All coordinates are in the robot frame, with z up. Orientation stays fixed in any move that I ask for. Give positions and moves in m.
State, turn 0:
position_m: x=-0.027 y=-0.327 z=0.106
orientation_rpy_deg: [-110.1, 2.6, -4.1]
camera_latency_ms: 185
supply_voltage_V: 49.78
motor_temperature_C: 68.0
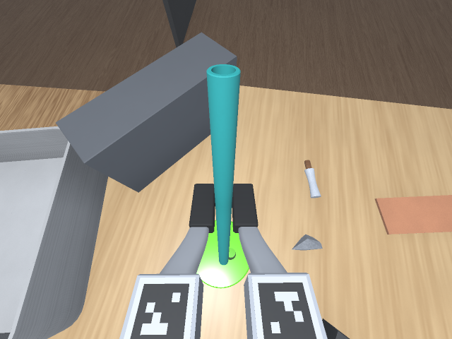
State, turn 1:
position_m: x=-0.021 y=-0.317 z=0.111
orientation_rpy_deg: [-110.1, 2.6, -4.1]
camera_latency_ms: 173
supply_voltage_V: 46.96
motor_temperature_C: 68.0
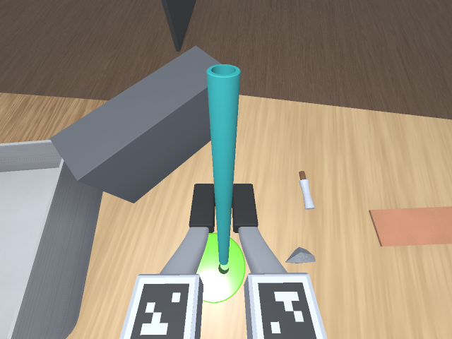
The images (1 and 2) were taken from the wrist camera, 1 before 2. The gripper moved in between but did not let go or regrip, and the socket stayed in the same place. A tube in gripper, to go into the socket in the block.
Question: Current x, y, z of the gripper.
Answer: x=-0.021 y=-0.317 z=0.111
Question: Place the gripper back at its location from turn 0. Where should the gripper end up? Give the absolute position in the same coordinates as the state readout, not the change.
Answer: x=-0.027 y=-0.327 z=0.106
